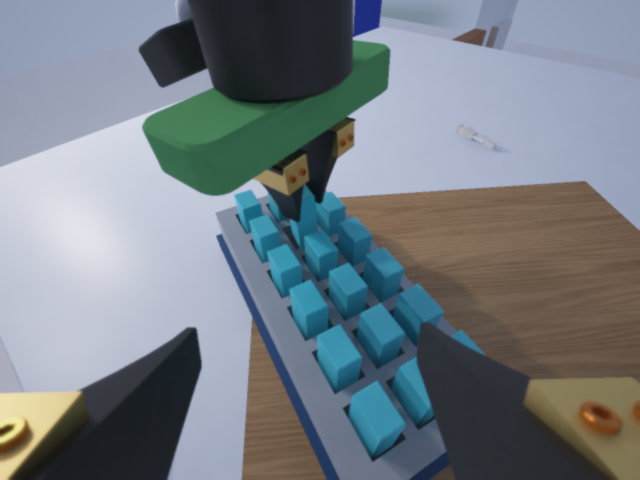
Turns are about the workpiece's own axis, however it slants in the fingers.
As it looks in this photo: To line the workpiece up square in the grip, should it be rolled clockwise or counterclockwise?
Counterclockwise
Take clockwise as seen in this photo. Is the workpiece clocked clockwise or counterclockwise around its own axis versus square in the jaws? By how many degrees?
Clockwise, 29°
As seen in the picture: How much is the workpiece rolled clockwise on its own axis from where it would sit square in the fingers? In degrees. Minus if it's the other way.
29
